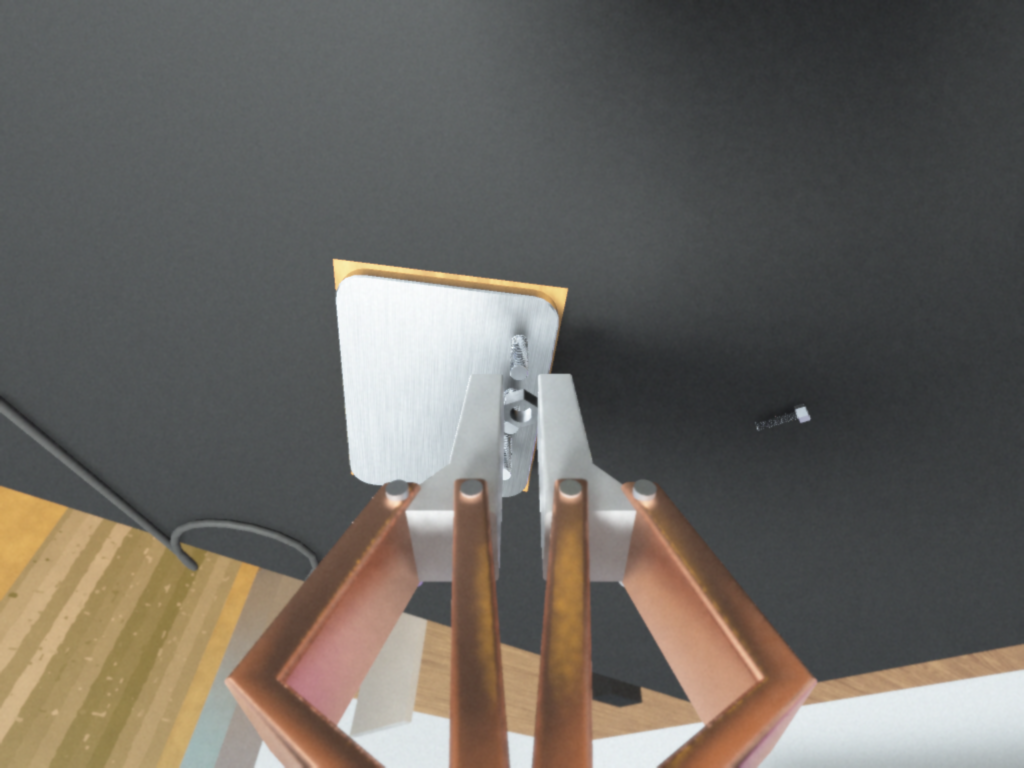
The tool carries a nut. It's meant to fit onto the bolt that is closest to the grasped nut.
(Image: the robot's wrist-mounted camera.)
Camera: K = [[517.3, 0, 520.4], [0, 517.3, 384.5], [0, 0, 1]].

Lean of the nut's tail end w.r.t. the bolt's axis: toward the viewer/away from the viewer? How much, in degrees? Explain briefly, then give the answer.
Leading end at (521, 402)
10 mm back along its center line: (520, 425)
If it were straight, that would be at (520, 424)
The difference has a component of 0.6 px away from the viewer
At about 2.72 px/mm, that's 0.6 / 2.72 = 0.2 mm
Its tail end leans asin(0.2 / 10) = 1° that way, so its leading end points toward the viewer
So: away, 1 degree

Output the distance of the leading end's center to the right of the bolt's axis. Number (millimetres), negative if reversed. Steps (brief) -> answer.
Leading end at (521, 402), bolt at (519, 373)
Gap along the axis ≈ 14.5 mm
Pushed straight on, it lands at (521, 374)
Its miss has a component of 2.7 px to the right
Scale that way ≈ 3.13 px/mm
Offset = 2.7 / 3.13 = 0.9 mm
So: 0.9

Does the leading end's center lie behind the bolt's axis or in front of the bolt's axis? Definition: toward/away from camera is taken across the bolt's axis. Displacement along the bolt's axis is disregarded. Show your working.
Leading end at (521, 402), bolt at (519, 373)
Gap along the axis ≈ 14.5 mm
Pushed straight on, it lands at (521, 374)
Its miss has a component of 1.7 px away from the viewer
Scale that way ≈ 2.58 px/mm
Offset = 1.7 / 2.58 = 0.7 mm
So: behind

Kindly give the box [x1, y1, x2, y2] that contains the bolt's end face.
[509, 365, 528, 380]

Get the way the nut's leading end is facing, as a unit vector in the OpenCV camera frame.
[0.02, -0.60, 0.80]

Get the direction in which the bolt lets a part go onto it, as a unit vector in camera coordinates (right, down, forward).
[0.01, -0.59, 0.81]

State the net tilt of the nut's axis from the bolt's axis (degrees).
1 degree
